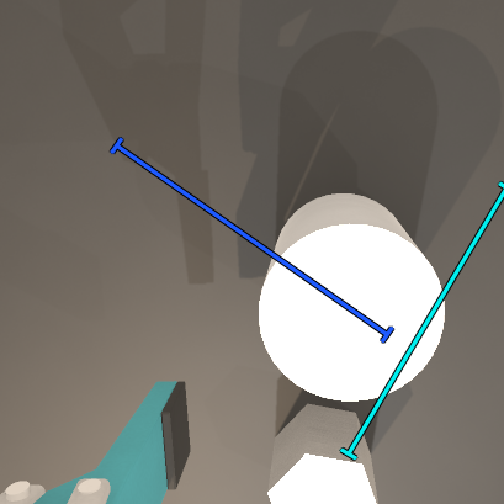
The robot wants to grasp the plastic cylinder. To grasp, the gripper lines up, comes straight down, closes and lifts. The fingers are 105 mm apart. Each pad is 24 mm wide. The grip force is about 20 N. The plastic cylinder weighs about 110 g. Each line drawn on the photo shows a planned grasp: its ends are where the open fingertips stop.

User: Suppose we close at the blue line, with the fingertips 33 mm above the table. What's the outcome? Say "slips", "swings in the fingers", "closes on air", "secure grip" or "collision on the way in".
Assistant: collision on the way in
